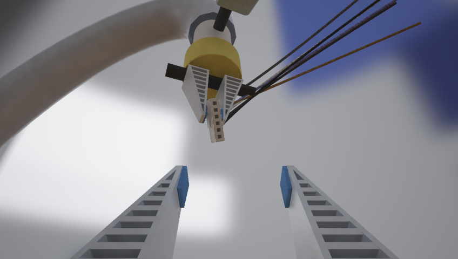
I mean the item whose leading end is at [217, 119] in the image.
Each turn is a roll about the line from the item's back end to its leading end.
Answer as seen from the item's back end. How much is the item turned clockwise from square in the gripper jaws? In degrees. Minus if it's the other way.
+20
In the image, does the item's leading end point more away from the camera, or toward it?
Toward
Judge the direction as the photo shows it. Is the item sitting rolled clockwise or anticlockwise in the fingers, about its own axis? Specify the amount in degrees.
20 degrees anticlockwise
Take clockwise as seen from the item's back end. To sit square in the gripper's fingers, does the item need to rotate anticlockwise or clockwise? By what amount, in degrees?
20 degrees anticlockwise
